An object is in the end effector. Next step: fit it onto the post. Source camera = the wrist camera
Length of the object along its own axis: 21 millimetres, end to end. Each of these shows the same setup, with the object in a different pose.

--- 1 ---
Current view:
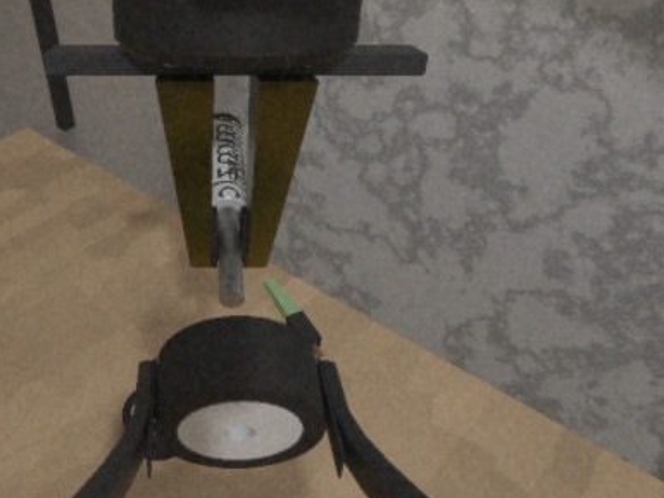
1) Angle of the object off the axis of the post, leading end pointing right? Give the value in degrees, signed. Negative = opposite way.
0
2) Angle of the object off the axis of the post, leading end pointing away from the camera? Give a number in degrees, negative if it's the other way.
0
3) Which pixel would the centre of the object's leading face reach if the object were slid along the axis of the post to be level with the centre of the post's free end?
(232, 300)
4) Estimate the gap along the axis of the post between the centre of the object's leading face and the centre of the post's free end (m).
0.0203

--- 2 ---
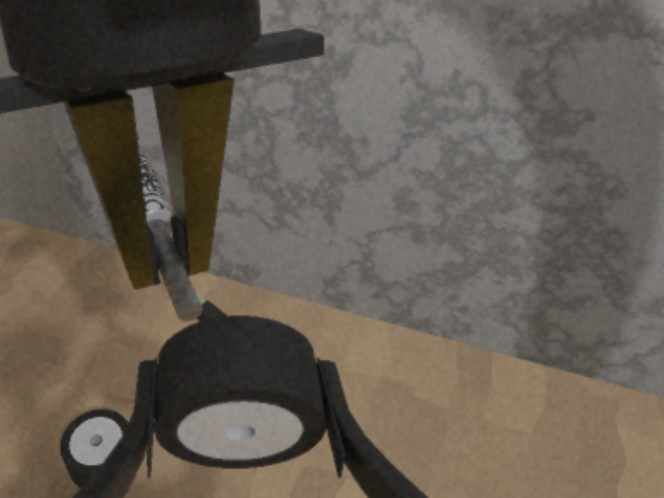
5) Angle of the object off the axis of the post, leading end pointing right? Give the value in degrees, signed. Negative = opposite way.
18
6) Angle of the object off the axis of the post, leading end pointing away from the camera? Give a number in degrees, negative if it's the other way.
5
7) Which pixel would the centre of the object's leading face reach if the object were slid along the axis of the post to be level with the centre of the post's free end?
(212, 308)
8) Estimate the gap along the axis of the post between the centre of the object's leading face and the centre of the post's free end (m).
0.0183

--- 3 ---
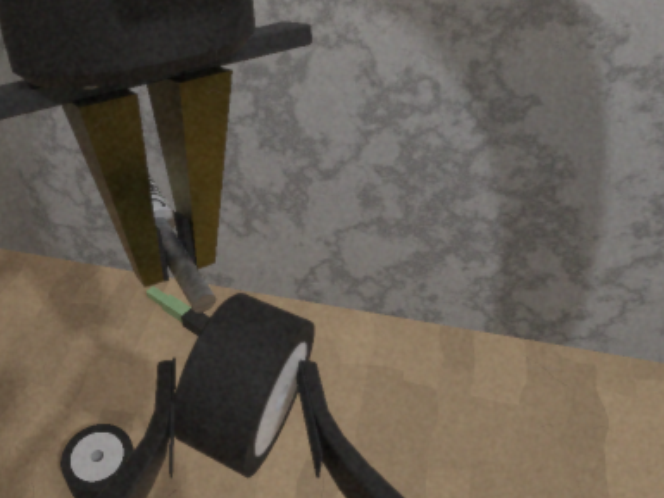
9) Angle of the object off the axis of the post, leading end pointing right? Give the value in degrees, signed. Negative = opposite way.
-33
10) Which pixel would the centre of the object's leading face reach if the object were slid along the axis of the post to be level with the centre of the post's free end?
(182, 314)
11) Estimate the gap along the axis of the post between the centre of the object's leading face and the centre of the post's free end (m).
0.0187

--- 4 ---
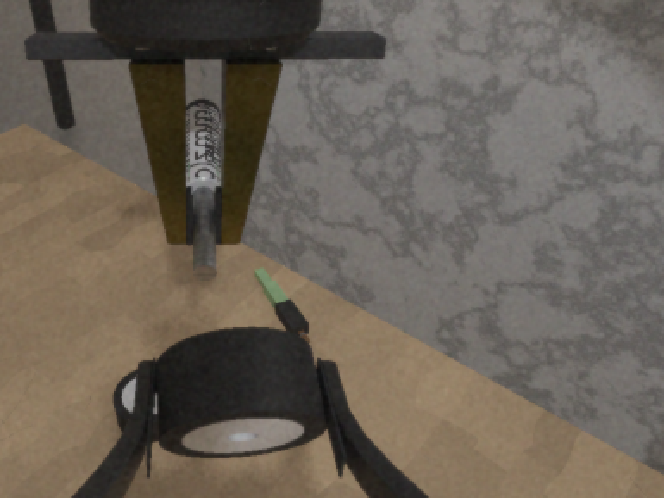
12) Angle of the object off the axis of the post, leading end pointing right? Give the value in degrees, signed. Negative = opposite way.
-4
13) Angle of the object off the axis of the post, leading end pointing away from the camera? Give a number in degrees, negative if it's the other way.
-11
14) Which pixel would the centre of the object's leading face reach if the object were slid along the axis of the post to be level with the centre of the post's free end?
(228, 267)
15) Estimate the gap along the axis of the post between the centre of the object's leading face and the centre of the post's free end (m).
0.0325

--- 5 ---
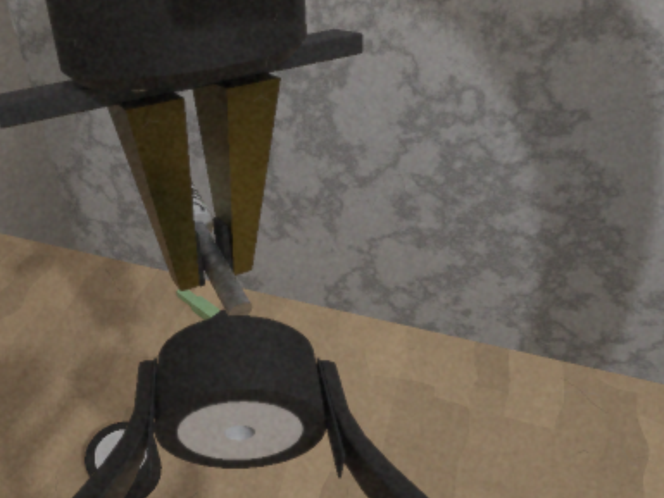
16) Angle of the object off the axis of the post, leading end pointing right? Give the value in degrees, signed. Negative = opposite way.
20
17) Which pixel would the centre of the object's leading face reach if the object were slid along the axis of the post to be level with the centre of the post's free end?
(215, 320)
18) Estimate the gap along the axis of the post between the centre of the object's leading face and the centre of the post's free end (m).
0.0142

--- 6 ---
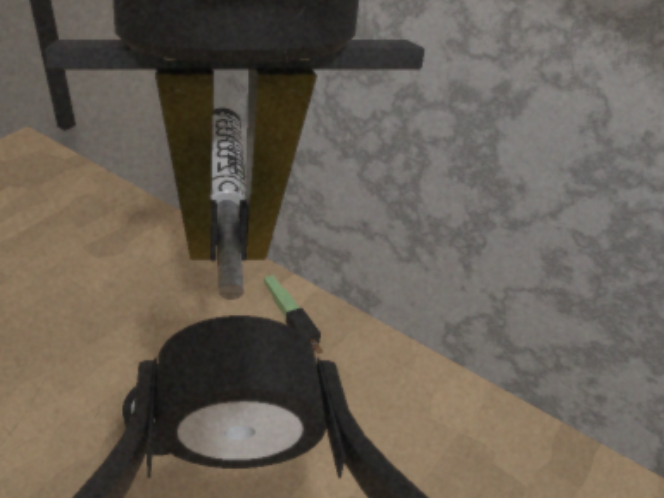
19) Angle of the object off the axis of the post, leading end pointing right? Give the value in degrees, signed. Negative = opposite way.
0
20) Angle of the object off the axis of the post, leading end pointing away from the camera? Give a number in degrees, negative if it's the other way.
0
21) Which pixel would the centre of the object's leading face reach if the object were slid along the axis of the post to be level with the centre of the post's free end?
(231, 291)
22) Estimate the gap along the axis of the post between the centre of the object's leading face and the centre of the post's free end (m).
0.0234

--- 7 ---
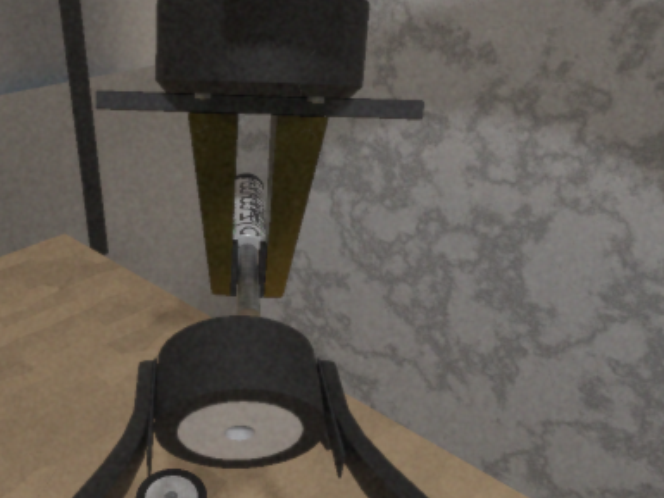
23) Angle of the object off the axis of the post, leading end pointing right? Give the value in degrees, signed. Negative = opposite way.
-3
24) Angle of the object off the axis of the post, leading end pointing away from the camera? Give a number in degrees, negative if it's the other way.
-13
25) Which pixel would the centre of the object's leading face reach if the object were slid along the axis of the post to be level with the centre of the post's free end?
(236, 296)
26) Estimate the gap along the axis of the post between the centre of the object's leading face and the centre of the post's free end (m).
0.0272

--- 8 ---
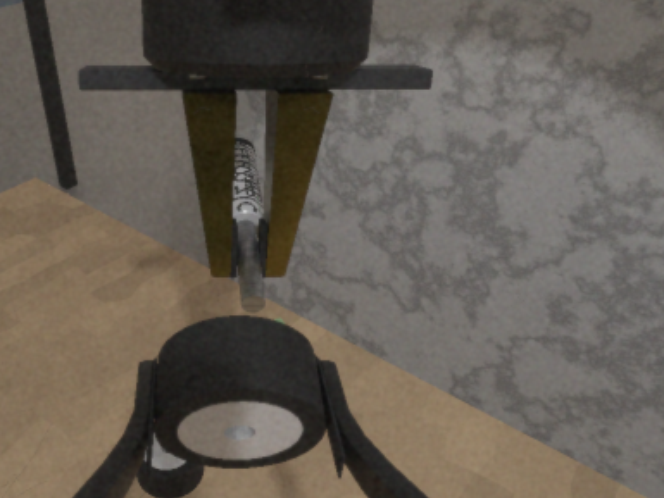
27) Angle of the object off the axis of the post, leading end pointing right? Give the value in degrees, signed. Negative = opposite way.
1
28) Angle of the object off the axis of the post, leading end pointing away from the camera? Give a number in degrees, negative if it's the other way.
-6
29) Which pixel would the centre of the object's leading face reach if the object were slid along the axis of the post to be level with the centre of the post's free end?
(230, 295)
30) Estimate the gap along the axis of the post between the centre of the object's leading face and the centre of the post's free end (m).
0.0241
